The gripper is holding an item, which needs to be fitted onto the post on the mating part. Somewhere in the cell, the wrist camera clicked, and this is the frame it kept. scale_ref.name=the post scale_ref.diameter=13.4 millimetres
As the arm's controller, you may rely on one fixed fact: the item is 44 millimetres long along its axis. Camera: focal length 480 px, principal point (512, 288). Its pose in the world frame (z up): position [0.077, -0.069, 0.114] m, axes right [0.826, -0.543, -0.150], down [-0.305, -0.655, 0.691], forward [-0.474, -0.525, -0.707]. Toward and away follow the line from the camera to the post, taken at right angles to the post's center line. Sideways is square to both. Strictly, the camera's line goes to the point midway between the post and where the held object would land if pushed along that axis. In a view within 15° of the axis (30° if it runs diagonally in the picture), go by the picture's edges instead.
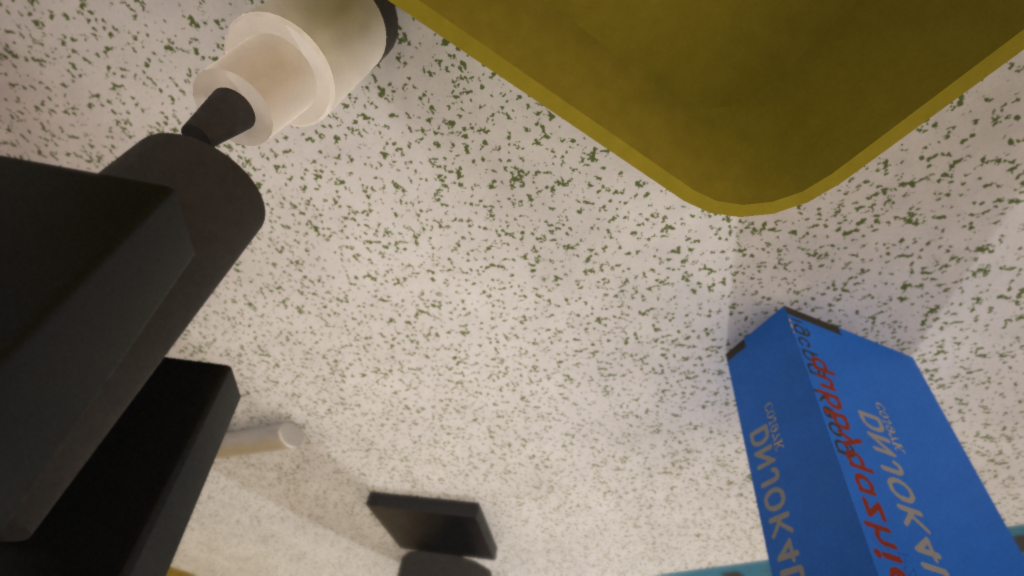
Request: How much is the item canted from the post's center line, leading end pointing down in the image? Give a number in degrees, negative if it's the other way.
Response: -2
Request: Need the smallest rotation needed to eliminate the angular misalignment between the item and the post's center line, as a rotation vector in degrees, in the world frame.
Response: [-2, -2, 0]
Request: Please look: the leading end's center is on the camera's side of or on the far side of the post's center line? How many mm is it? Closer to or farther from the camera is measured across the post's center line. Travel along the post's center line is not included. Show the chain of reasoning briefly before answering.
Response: Leading end at (202, 190), post at (195, 138)
Gap along the axis ≈ 3.0 mm
Pushed straight on, it lands at (214, 179)
Its miss has a component of 18.0 px away from the camera
Scale that way ≈ 4.72 px/mm
Offset = 18.0 / 4.72 = 3.8 mm
Answer: far side, 3.8 mm
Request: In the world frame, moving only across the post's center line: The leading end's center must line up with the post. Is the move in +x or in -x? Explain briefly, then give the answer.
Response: Move down in the image ≈ -5.3 mm, along [0.00, -1.00, 0.00]
Move away from the camera ≈ -3.8 mm, along [-1.00, 0.00, 0.00]
x: -5.3 × 0.0 + -3.8 × -1.0 = 3.8 mm
Answer: +x
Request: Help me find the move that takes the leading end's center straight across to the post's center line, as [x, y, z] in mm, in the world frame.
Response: [3.8, 5.3, 0.0]
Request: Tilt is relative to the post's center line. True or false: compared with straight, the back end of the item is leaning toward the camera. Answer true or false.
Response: true
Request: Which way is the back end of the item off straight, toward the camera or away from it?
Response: Toward the camera, by 2°.
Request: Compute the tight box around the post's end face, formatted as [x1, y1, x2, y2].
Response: [180, 124, 210, 151]
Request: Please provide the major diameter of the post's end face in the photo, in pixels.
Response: 35 px
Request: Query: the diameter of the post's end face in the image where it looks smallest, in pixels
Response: 20 px
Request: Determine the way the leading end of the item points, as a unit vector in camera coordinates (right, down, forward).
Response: [0.10, -0.71, 0.70]
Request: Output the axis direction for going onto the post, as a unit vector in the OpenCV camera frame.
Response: [0.15, -0.69, 0.71]
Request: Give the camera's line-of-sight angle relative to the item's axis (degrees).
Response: 50°
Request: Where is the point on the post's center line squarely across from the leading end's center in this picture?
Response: (181, 148)
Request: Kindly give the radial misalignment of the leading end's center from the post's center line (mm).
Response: 6.5 mm
